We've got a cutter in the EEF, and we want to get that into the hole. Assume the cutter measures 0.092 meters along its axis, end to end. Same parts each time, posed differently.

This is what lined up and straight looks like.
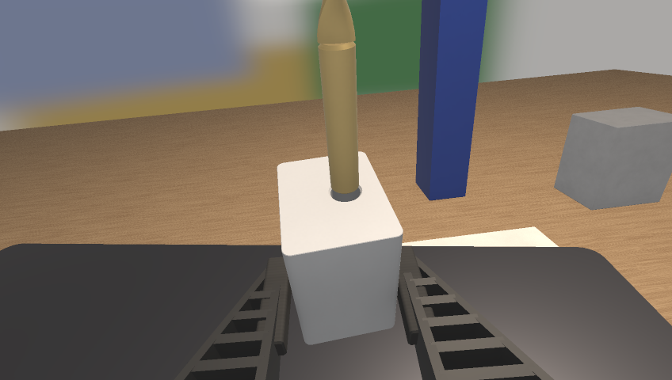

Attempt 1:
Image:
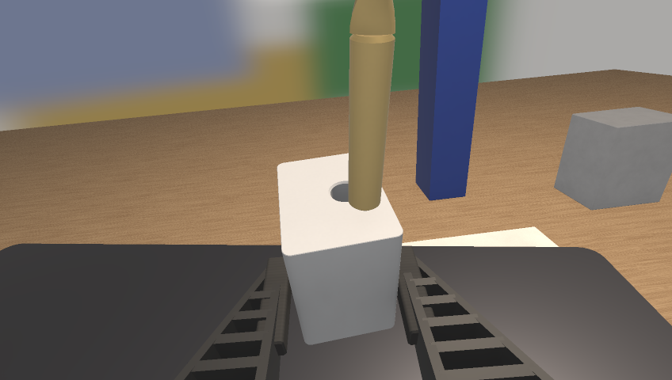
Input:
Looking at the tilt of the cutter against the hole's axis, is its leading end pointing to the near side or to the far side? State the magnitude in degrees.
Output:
0°
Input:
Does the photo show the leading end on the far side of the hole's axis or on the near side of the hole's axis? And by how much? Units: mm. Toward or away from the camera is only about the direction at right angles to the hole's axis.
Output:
Near side, 12 mm
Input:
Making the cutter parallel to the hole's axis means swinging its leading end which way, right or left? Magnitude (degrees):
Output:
Right, 3°
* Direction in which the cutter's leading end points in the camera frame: [0.02, 0.79, 0.61]

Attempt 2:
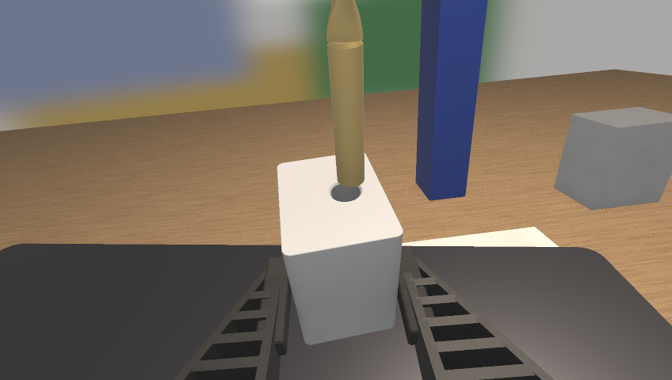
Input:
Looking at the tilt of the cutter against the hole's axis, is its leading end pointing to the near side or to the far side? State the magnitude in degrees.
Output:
Far side, 1°
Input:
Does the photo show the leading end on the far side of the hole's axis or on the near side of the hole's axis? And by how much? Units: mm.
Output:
Far side, 4 mm
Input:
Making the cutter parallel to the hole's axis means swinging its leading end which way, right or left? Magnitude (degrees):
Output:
0°
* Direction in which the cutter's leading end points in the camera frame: [0.06, 0.78, 0.62]

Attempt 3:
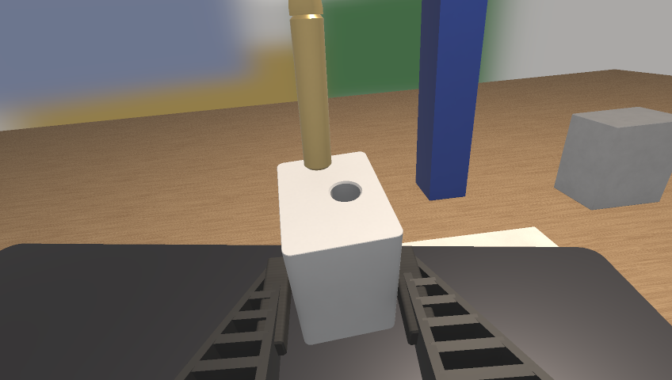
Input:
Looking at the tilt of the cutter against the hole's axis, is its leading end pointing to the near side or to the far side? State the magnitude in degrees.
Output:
Near side, 10°
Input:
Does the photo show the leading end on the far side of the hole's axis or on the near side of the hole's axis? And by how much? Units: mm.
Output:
Far side, 6 mm
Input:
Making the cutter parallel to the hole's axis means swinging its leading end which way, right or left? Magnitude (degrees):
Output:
Right, 2°
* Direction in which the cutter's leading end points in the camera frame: [0.04, 0.88, 0.46]

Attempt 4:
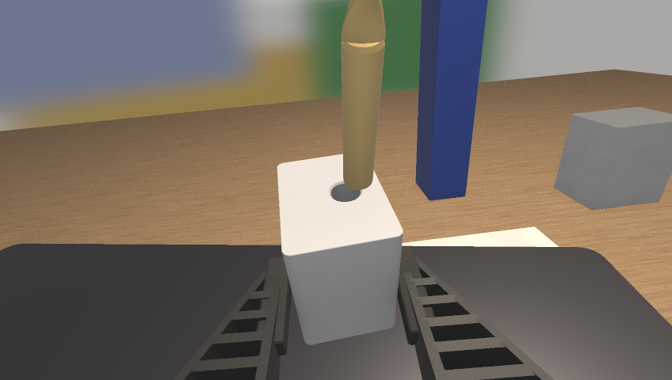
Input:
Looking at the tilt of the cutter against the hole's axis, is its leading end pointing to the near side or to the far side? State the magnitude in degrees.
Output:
Far side, 12°
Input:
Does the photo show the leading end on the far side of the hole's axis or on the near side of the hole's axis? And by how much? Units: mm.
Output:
Near side, 2 mm
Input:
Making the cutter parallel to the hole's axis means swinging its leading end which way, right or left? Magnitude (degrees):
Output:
Right, 2°
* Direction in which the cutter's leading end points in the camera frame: [0.03, 0.64, 0.77]

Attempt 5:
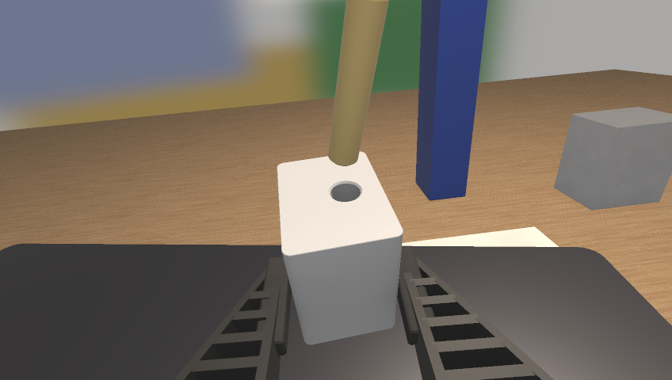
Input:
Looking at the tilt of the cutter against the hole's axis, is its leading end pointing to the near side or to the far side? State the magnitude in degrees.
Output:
Far side, 4°
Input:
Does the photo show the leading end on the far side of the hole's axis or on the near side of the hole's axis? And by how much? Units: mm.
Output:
0 mm
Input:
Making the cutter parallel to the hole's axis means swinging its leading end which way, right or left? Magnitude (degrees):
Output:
Right, 10°
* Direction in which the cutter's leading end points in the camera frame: [-0.11, 0.75, 0.66]

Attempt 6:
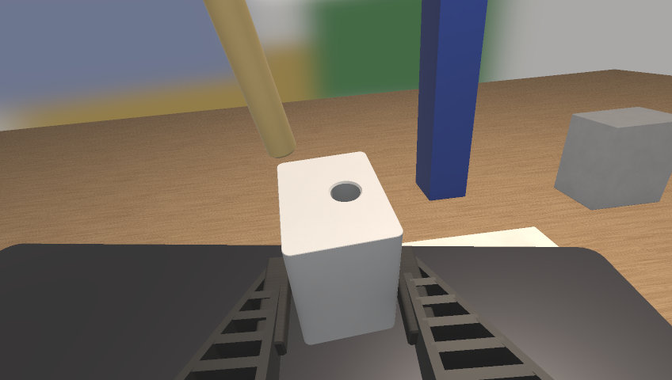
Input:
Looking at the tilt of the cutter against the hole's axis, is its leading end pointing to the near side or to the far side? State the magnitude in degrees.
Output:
Near side, 2°
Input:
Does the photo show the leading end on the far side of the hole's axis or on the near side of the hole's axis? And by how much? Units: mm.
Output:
Far side, 4 mm
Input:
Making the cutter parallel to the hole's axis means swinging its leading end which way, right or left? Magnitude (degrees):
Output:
Left, 9°
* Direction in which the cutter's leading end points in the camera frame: [0.23, 0.77, 0.59]

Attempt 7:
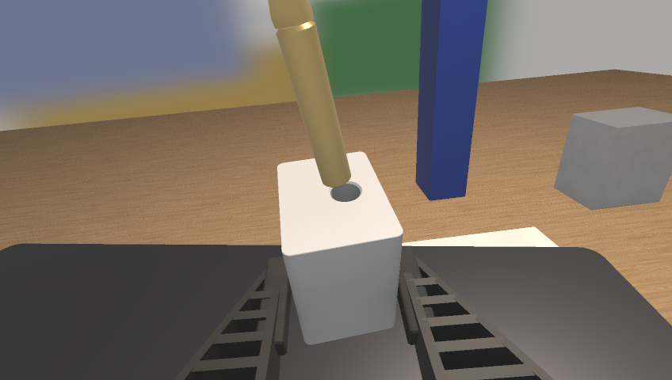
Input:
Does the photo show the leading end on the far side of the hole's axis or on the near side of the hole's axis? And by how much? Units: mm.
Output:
Near side, 3 mm
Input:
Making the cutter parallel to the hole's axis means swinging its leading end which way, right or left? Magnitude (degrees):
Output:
Left, 9°
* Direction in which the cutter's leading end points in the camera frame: [0.22, 0.77, 0.60]
